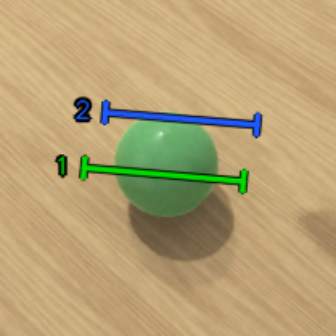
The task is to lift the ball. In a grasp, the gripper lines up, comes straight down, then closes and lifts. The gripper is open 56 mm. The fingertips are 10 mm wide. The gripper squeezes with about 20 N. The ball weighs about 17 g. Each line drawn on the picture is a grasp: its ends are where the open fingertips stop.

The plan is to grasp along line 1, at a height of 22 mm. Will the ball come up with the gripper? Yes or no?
Yes
